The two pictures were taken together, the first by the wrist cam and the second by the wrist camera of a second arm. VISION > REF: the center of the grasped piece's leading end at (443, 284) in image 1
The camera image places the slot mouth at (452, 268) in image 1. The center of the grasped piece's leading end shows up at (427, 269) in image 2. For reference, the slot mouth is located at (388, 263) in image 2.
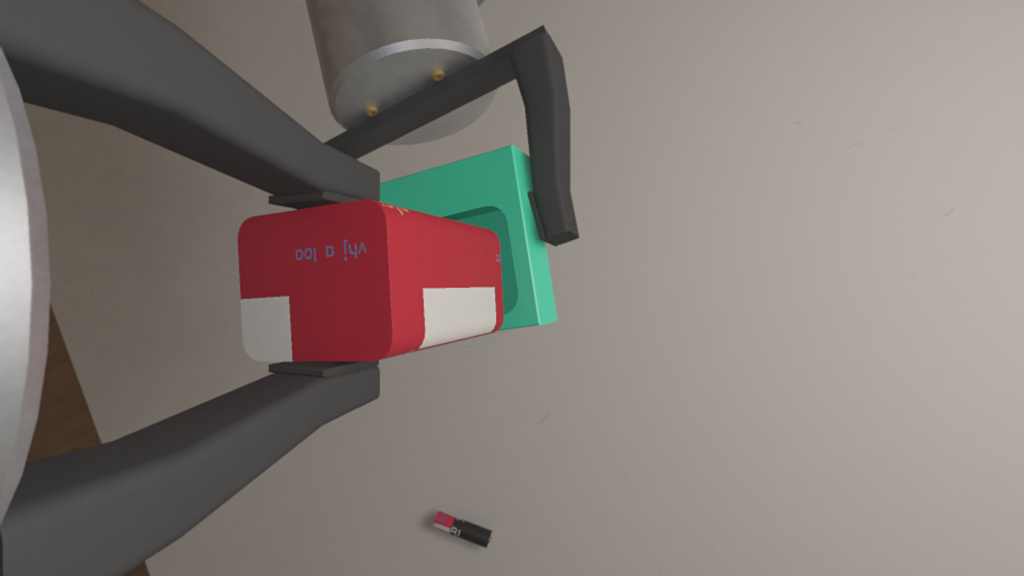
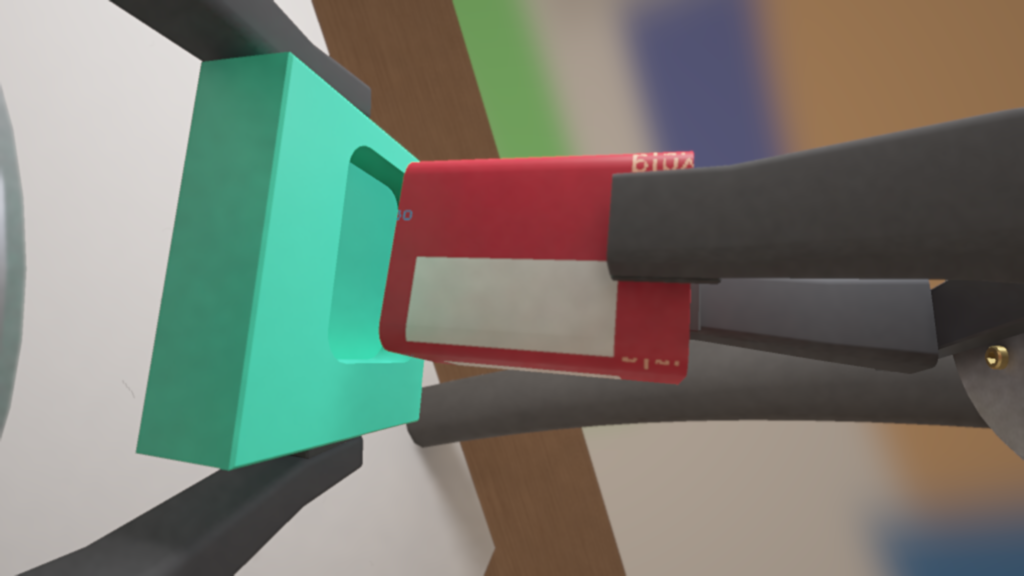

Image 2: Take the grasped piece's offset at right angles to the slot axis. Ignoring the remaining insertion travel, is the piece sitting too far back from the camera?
Yes.
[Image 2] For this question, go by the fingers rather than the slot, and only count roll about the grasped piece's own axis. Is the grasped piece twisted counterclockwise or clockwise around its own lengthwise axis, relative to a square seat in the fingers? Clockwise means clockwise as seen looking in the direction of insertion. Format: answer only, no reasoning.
Counterclockwise
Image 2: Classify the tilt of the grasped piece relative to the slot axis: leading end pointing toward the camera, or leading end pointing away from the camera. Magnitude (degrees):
0°
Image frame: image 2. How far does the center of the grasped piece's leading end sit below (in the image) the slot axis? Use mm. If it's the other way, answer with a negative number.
1
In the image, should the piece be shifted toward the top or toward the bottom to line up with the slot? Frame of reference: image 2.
Toward the top
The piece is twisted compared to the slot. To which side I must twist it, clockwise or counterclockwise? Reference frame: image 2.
Counterclockwise
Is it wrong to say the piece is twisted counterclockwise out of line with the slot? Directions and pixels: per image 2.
Yes
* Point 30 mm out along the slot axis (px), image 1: (406, 265)
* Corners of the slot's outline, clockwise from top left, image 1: (390, 229), (504, 201), (521, 312), (404, 330)
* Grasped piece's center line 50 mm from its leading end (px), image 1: (348, 284)
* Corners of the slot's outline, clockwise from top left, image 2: (352, 133), (433, 194), (416, 362), (323, 363)
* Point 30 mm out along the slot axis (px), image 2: (501, 266)
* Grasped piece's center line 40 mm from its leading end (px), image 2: (580, 273)
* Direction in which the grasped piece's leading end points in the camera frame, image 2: [-0.96, -0.04, 0.27]
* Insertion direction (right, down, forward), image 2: [-0.96, -0.04, 0.28]
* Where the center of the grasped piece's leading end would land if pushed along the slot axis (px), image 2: (400, 268)
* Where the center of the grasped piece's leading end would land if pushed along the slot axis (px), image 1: (454, 284)
